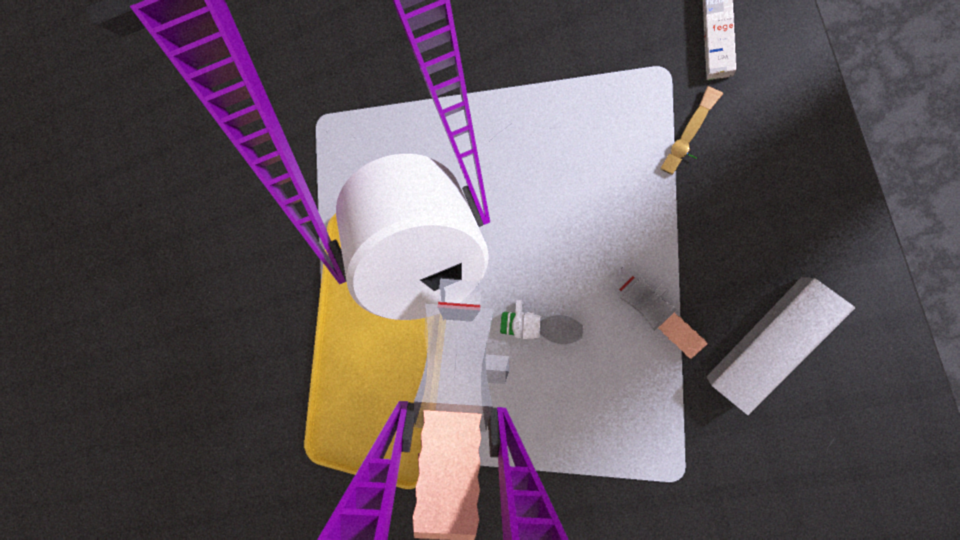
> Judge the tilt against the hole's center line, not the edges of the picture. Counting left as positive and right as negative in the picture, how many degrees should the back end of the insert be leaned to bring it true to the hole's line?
-19°
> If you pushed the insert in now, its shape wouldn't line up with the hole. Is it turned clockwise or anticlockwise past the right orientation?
It's turned clockwise past it.
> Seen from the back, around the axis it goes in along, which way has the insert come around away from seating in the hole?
Clockwise
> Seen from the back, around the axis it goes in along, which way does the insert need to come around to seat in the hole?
Counterclockwise
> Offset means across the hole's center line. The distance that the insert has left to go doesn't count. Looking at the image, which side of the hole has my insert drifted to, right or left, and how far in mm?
Right, 4.6 mm
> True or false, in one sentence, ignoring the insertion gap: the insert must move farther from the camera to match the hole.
True, it must move farther from the camera.
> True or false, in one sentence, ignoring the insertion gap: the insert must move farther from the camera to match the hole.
True, it must move farther from the camera.
